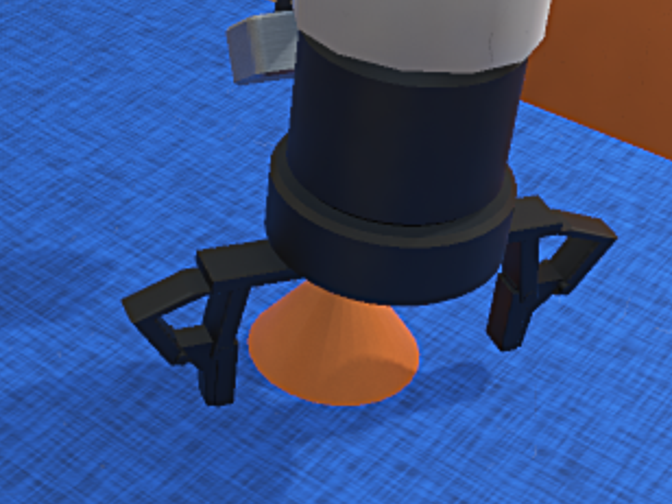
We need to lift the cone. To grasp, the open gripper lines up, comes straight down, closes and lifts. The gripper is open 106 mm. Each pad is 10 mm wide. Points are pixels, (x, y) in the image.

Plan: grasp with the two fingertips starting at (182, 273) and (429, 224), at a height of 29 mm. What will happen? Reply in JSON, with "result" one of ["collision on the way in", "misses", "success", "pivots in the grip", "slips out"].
{"result": "misses"}
